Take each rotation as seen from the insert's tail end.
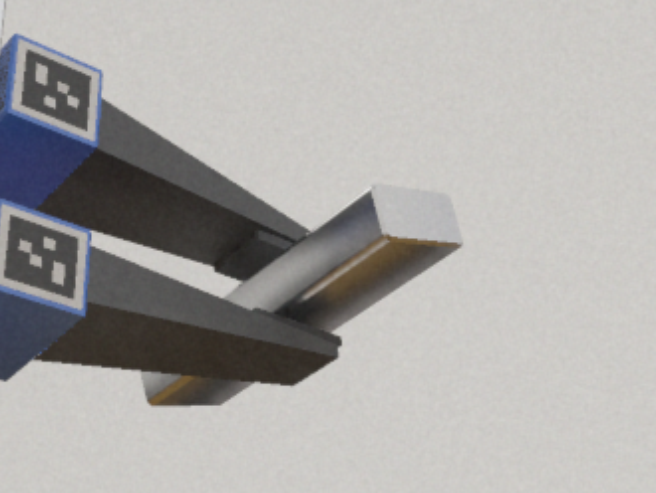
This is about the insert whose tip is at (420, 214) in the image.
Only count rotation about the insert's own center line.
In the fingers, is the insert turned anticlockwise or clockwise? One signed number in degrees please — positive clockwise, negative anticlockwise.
16
